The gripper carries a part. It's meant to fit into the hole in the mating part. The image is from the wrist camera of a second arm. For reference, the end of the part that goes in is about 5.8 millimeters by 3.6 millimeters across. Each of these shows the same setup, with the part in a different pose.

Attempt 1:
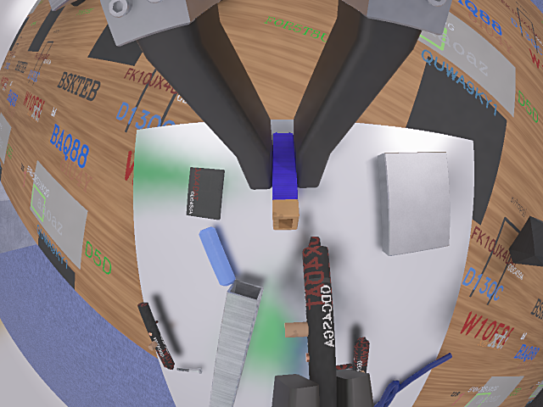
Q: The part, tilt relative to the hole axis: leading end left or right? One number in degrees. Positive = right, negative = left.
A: 0
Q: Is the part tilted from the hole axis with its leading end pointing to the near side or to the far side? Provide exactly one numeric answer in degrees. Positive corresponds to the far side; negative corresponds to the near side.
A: 0
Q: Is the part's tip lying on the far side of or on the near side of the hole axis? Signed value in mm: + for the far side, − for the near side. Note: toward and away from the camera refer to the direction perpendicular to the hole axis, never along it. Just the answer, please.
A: 13.9

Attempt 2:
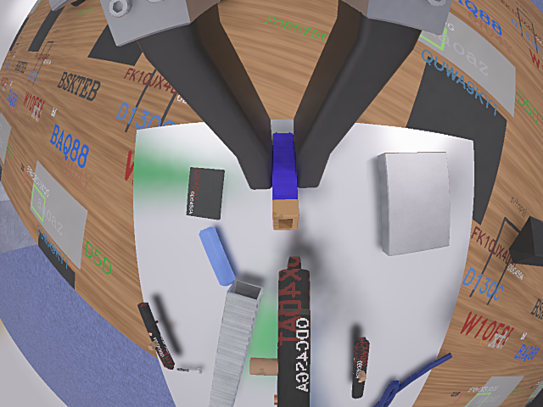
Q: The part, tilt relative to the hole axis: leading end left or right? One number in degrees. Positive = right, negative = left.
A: 2
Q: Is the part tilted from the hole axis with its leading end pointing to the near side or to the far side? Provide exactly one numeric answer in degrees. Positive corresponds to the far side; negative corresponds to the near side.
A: 2
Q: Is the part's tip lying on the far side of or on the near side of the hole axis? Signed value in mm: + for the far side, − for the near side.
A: 2.4

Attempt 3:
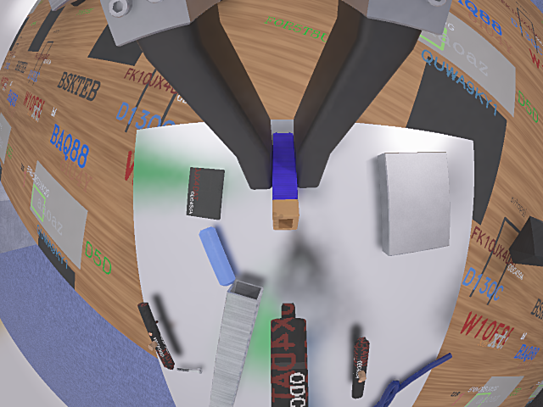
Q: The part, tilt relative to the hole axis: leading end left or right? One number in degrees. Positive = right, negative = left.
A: 1
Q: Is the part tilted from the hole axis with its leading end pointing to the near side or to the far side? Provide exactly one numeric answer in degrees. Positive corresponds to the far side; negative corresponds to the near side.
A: 11
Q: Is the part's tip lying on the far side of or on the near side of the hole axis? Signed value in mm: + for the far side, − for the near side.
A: -1.5

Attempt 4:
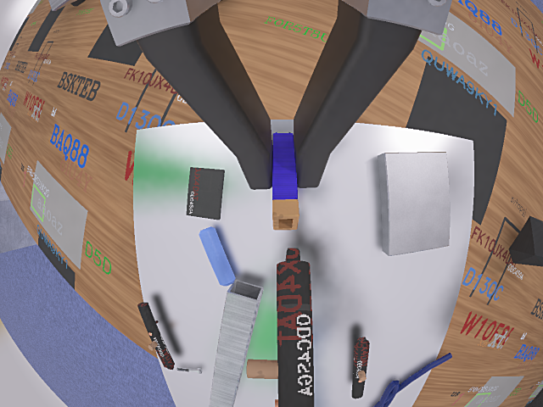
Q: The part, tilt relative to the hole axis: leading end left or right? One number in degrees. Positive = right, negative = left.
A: 1
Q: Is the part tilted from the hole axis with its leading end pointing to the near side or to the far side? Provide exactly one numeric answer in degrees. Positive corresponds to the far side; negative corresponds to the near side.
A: 3
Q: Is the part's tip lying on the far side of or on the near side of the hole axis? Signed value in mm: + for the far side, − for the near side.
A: -3.3

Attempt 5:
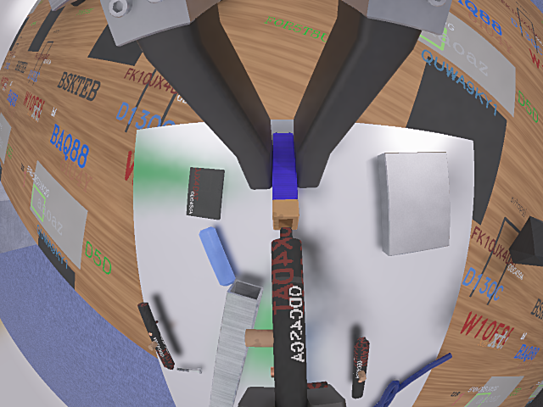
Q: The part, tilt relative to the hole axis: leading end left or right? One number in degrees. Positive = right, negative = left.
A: 0
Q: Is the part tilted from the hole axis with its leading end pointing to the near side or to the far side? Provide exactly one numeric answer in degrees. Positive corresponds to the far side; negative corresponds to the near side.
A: 0
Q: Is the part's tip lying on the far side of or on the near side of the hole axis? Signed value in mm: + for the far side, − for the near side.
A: 0.0

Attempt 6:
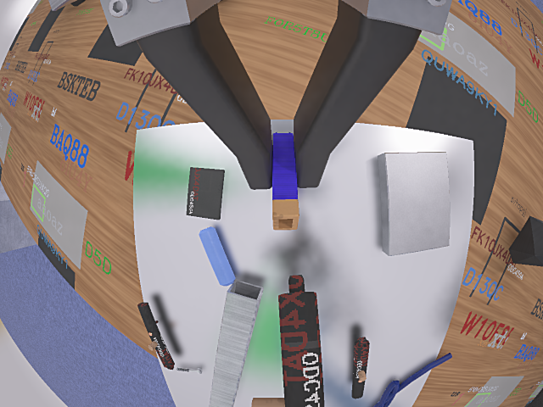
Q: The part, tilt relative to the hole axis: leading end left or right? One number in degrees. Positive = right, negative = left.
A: -2
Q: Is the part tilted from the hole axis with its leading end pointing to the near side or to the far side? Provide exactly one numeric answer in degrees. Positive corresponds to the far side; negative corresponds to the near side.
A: 2
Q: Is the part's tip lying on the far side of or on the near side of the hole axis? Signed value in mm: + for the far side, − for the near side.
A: -8.6

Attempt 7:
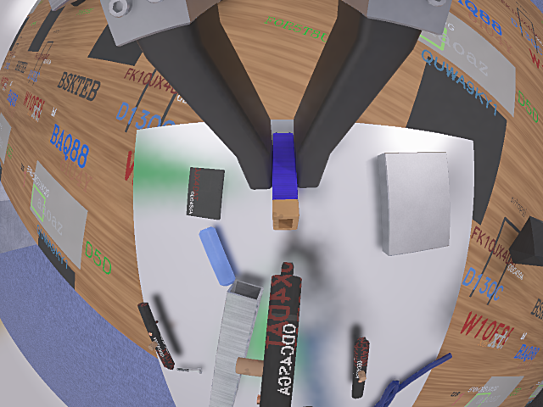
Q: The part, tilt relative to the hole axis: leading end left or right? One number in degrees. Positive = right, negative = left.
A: 6
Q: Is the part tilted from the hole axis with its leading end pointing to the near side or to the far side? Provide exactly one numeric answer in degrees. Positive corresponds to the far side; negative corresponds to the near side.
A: 2
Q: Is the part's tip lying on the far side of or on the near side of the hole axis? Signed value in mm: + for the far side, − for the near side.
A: 3.9

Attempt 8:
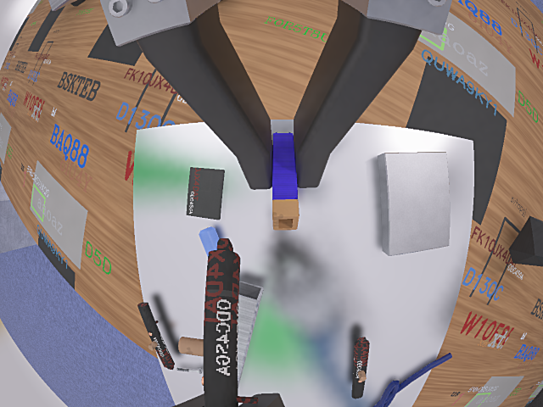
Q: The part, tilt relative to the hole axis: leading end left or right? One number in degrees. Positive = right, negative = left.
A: 0
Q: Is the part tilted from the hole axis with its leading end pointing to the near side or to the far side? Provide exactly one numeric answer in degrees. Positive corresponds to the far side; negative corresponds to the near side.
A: 0
